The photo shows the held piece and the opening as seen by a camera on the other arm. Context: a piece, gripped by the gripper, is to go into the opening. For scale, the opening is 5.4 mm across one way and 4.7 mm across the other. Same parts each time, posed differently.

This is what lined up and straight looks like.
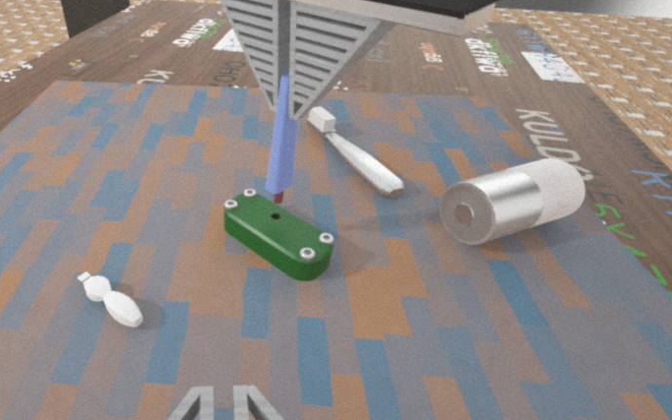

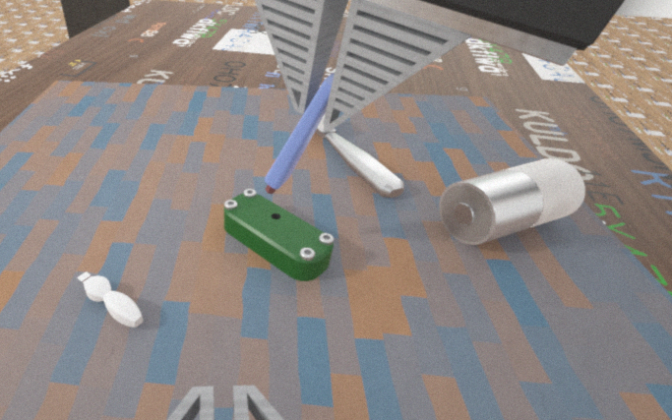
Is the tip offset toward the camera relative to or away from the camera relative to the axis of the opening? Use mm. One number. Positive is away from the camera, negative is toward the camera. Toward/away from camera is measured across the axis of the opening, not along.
-5.5
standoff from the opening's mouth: 19.9 mm

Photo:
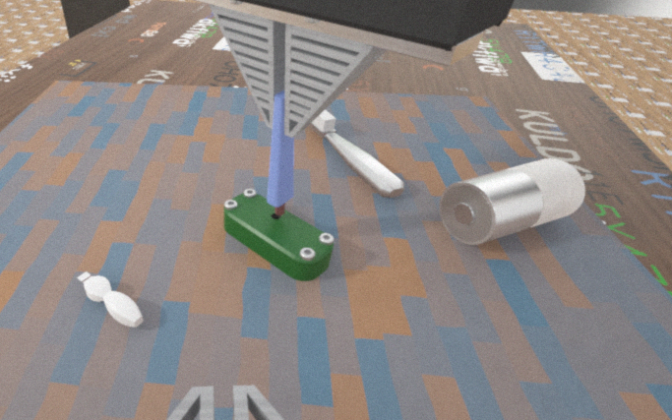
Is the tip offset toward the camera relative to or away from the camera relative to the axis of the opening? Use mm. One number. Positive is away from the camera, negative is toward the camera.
-0.3
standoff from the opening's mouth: 2.8 mm

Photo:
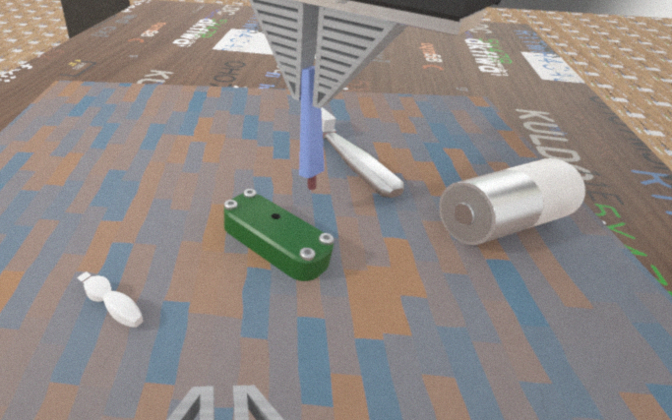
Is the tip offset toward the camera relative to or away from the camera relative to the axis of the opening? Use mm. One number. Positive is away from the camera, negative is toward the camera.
26.4
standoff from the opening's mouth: 2.0 mm

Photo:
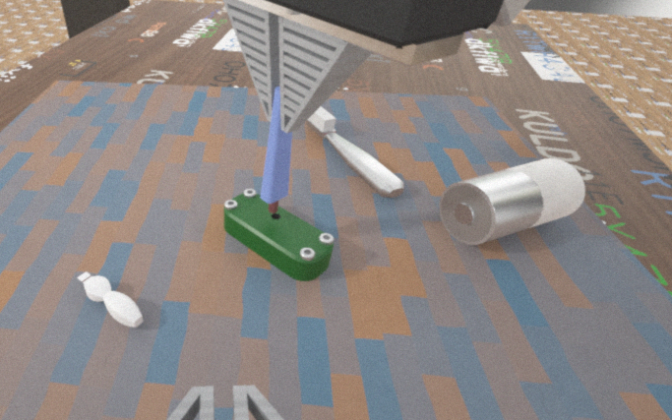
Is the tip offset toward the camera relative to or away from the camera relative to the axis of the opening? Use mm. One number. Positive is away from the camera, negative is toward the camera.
-1.9
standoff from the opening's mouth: 5.0 mm

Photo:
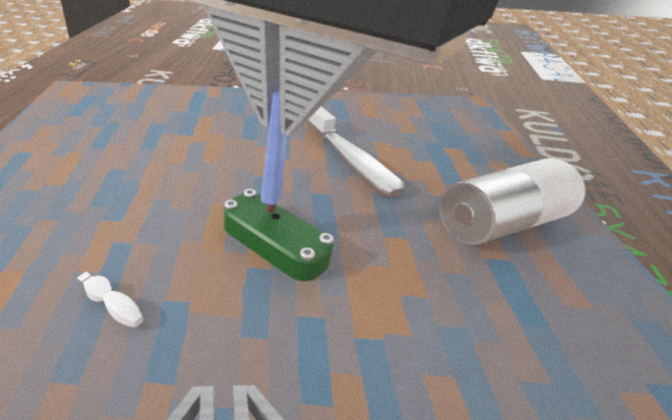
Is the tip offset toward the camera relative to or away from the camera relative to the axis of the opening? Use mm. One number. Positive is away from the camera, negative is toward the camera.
2.1
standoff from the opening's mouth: 1.8 mm

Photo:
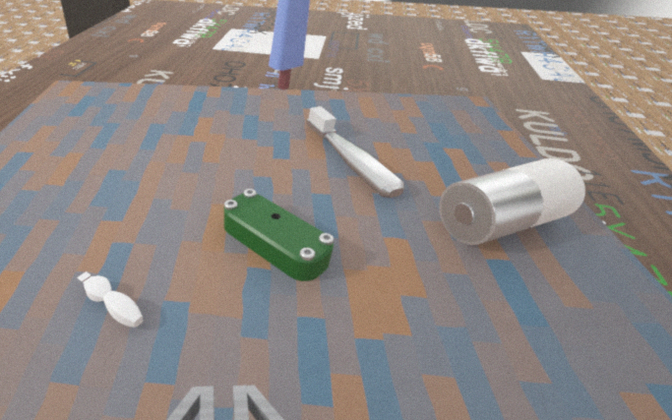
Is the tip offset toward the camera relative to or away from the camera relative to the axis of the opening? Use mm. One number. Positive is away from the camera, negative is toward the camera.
2.7
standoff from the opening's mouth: 67.2 mm

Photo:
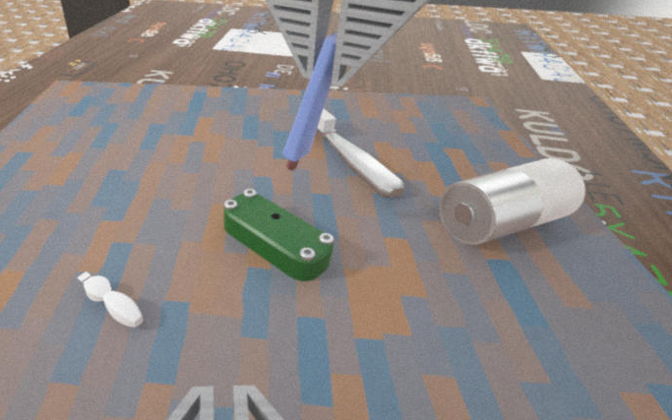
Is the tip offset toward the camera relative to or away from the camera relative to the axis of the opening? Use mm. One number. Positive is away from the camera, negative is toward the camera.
6.8
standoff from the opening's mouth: 25.9 mm
